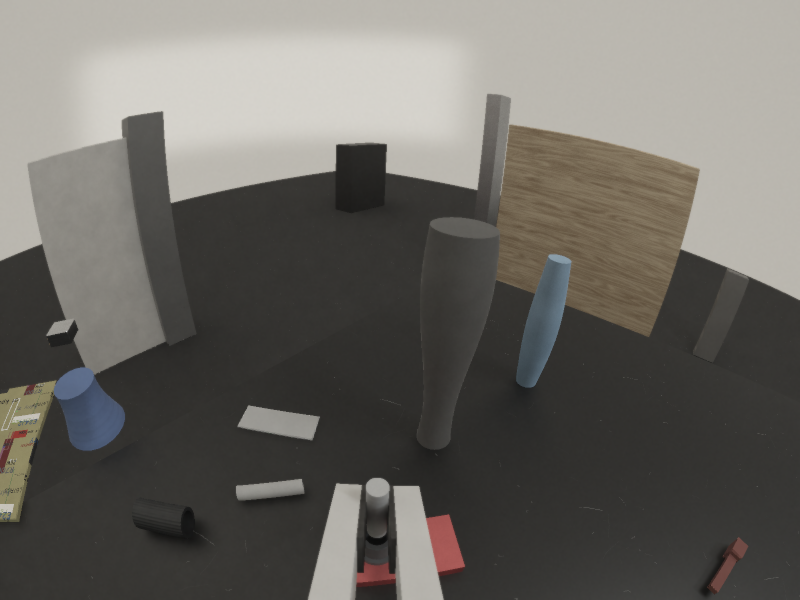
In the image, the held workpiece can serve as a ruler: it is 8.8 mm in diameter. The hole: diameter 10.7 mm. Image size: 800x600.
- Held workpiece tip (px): (376, 529)
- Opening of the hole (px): (376, 535)
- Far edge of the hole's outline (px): (376, 525)
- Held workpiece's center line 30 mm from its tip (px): (377, 498)
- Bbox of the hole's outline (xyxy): [365, 525, 388, 545]
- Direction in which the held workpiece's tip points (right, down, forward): [-0.05, 0.88, 0.47]
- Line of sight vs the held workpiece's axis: 26 deg
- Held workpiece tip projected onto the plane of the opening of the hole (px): (376, 532)
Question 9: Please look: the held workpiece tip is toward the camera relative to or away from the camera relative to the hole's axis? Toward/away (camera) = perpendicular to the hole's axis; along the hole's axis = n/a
Away
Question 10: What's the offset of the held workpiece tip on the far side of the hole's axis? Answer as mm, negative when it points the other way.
1.7
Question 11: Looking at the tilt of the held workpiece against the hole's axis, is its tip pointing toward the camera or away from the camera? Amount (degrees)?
0 deg
